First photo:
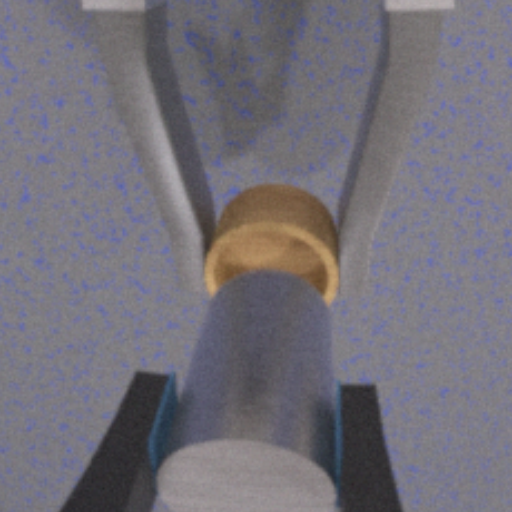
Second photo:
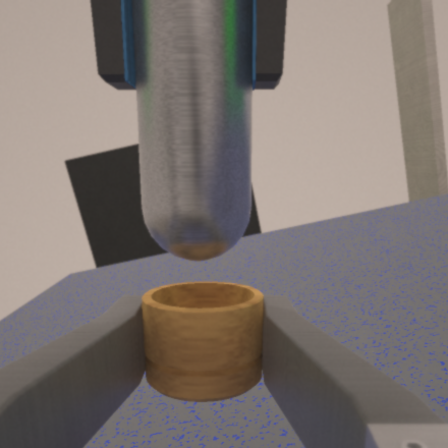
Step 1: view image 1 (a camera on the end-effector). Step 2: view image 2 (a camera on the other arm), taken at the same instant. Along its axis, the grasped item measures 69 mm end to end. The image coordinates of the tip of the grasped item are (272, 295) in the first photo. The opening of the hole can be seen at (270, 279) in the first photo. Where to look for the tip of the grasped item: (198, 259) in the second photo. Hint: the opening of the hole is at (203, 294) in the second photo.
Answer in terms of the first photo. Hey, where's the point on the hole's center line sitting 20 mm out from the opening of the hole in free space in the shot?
(264, 320)

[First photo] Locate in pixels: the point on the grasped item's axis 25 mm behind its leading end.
(264, 353)

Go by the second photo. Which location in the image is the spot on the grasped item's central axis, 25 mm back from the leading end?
(196, 171)

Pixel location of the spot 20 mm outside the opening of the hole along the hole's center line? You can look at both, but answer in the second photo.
(201, 228)

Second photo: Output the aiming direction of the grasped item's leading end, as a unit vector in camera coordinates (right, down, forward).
[0.00, 0.96, 0.27]

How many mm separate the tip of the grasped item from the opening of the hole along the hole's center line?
11 mm

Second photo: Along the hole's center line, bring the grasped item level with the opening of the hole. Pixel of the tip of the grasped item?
(198, 295)

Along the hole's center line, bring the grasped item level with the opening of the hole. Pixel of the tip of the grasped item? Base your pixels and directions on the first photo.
(274, 274)

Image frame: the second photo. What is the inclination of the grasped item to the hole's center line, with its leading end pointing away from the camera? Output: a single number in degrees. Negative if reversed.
0.0

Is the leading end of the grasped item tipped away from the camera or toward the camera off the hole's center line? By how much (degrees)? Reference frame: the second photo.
0.0°

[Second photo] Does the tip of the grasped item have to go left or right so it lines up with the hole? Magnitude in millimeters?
Right, 1 mm

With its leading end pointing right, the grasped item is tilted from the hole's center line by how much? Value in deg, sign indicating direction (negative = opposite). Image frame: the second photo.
0.0

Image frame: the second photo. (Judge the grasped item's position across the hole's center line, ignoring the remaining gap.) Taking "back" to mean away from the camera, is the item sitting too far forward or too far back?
too far forward

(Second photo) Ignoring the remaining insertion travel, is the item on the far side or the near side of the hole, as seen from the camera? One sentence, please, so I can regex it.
It is on the near side.
